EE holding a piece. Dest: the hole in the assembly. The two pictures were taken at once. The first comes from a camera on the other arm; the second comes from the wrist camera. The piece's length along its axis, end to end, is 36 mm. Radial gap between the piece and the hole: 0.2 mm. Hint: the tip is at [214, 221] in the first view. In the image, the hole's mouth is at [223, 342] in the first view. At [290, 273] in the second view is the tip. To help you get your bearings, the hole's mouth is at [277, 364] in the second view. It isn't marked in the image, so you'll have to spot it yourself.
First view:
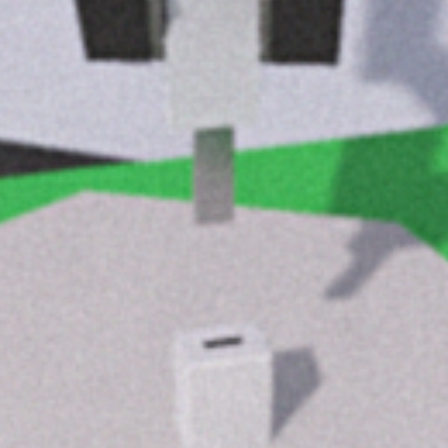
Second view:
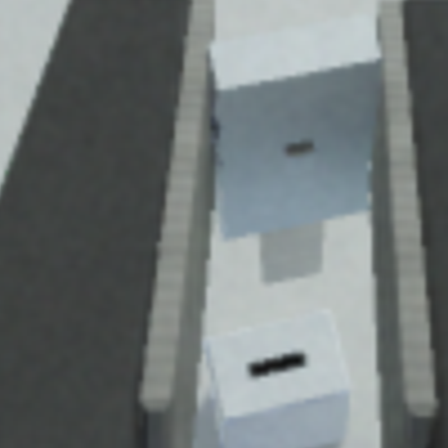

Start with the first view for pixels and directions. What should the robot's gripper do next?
Move the piece 1.1 mm to the right and 1.3 mm further from the camera. Then slide it straight in.

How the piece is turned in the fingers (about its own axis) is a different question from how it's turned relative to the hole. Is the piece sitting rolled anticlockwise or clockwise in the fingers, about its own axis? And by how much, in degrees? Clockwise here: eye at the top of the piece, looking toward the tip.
Anticlockwise, 13°

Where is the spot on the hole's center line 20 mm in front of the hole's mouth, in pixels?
[223, 203]

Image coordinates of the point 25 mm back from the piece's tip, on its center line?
[211, 21]

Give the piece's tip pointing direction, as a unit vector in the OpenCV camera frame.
[-0.02, 0.68, 0.73]

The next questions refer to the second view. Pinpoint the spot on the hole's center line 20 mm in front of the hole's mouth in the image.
[275, 283]

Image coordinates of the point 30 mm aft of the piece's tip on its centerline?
[294, 97]

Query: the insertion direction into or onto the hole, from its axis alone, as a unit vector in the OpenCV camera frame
[-0.01, 0.51, 0.86]

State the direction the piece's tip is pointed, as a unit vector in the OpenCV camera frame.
[-0.02, 0.52, 0.86]

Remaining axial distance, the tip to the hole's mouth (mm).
18.4 mm

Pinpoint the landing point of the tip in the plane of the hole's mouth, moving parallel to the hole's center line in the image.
[290, 349]

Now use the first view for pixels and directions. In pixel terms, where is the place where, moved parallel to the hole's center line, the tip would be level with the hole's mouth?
[214, 349]
